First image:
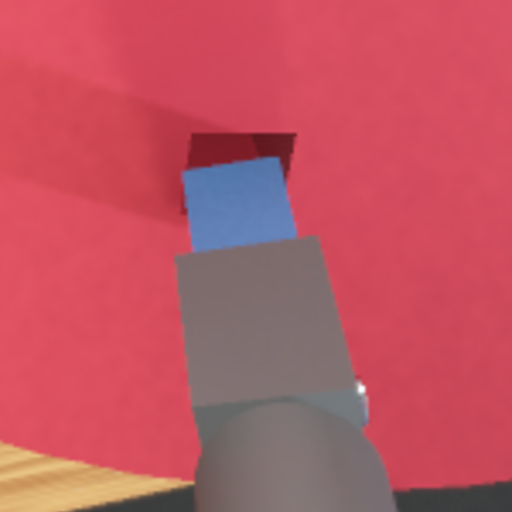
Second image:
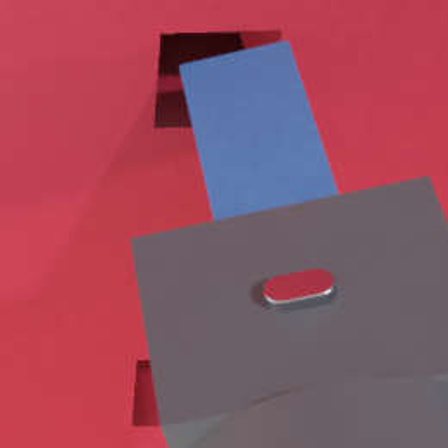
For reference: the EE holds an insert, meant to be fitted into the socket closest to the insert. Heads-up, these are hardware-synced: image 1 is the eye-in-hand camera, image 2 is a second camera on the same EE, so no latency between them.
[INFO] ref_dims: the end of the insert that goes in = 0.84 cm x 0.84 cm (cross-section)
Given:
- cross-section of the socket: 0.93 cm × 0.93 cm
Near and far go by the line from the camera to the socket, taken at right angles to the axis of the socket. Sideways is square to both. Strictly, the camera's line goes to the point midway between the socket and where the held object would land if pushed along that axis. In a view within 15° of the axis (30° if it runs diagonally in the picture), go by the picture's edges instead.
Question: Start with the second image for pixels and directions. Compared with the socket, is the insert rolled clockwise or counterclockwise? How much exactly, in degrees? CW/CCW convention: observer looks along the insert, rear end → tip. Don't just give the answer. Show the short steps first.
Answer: Across its tip, its midline runs from (190, 100) to (292, 77)
Matched to the socket, that would run from (189, 90) to (292, 87)
So it's rolled about 15° counterclockwise
=> 15° counterclockwise

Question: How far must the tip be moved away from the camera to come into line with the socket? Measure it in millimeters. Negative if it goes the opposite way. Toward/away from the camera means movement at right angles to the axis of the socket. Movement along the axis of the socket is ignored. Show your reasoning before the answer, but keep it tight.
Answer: The second image: tip at (241, 89), socket at (216, 80)
The first image: tip at (236, 197), socket at (236, 174)
Let g be the gap along the axis, d the offset away from the second image's camera, and s the offset to the right in the second image
s ≈ 1.6 mm
In the second image it looks 1.2 mm out along the axis: 0.62 g + 0.78 d - 0.01 s = 1.2
In the first image it looks -0.7 mm across the axis (right is positive): -1.0 d - 0.07 s = -0.7
Solving: g = 1.2 mm, d = 0.6 mm
=> -0.6

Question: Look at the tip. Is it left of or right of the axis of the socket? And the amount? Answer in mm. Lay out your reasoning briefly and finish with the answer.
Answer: Tip at (241, 89), socket at (216, 80)
Gap along the axis ≈ 1.1 mm
Pushed straight in, it lands at (238, 80)
Its miss has a component of 21.0 px right
Scale that way ≈ 12.94 px/mm
Offset = 21.0 / 12.94 = 1.6 mm
=> 1.6 mm right

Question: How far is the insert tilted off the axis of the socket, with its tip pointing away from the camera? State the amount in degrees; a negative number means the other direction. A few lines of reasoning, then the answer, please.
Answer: Tip at (241, 89)
30 mm back along its center line: (332, 421)
If it were straight, that would be at (334, 392)
The difference has a component of 29.9 px away from the camera
At about 10.8 px/mm, that's 29.9 / 10.8 = 2.8 mm
Its rear end leans asin(2.8 / 30) = 5° that way, so its tip points towards the camera
=> -5
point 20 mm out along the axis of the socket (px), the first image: (293, 337)
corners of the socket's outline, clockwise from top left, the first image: (191, 133), (296, 132), (280, 213), (179, 214)
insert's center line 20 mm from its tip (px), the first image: (267, 365)
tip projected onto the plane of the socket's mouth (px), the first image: (233, 189)
